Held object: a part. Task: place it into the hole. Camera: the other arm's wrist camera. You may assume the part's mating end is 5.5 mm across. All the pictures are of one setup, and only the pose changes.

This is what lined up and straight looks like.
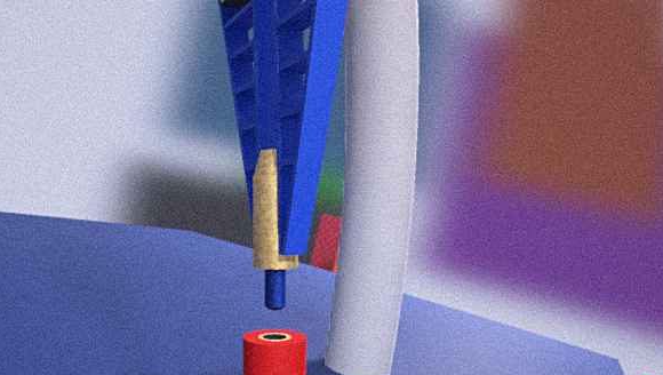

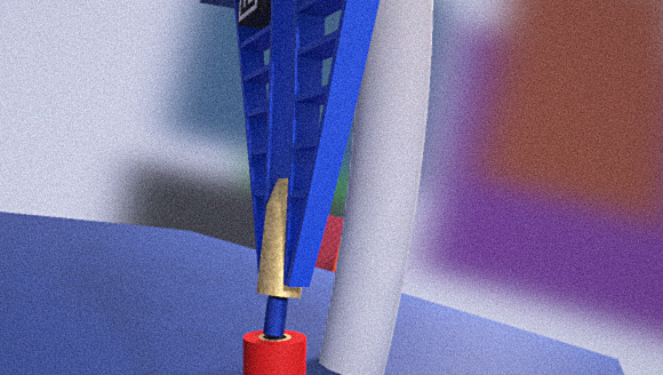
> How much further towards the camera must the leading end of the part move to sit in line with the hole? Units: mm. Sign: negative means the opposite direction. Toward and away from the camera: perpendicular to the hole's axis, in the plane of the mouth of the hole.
-3
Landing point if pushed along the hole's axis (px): (273, 339)

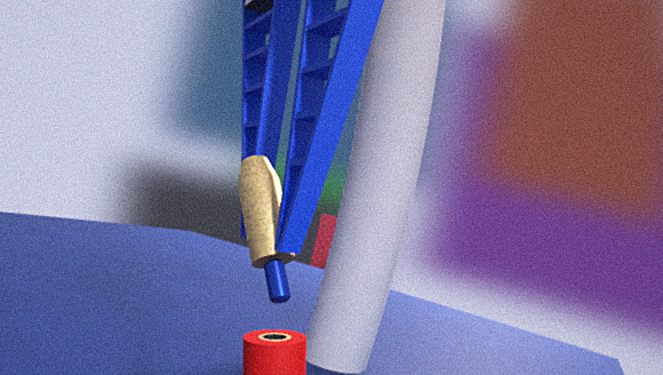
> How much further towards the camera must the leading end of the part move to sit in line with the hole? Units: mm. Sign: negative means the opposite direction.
-2
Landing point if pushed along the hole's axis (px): (280, 339)
